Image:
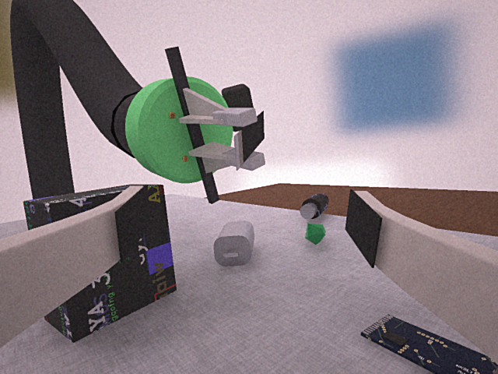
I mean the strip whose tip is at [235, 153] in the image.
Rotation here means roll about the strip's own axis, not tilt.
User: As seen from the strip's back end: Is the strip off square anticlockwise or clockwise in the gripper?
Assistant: anticlockwise

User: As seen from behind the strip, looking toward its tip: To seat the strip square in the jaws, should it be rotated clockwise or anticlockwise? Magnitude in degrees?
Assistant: clockwise, 9°
